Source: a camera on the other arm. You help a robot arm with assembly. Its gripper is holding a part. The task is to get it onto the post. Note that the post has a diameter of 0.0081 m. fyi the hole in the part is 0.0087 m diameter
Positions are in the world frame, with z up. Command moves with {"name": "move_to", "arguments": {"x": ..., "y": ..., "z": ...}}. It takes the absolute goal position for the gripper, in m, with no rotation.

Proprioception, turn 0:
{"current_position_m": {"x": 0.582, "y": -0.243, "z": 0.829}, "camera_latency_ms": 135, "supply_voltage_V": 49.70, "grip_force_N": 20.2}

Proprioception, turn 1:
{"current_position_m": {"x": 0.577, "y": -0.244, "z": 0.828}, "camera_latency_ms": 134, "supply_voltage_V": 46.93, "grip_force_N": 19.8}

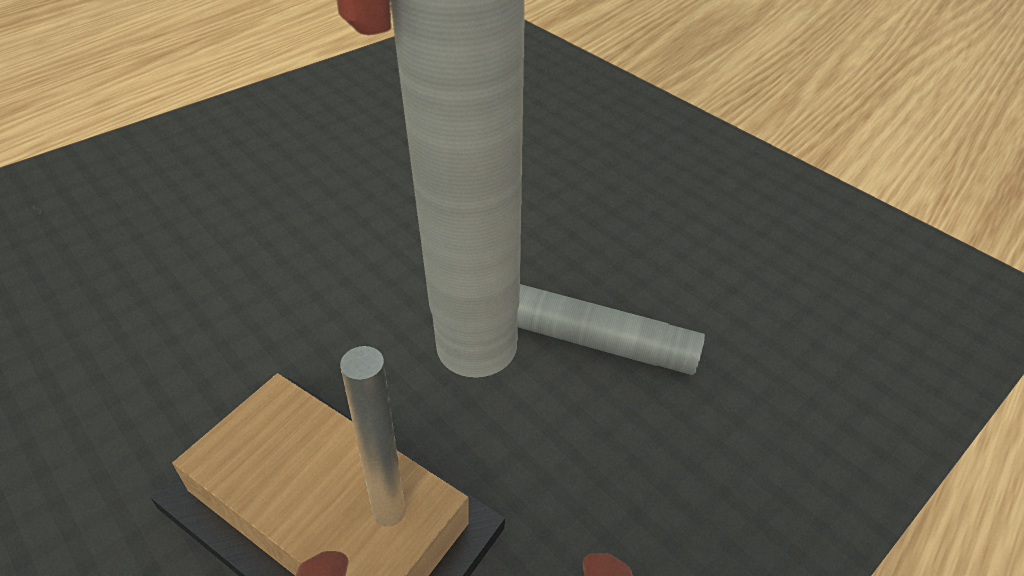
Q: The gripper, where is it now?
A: {"x": 0.577, "y": -0.244, "z": 0.828}

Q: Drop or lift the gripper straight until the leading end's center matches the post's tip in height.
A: {"name": "move_to", "arguments": {"x": 0.577, "y": -0.244, "z": 0.818}}
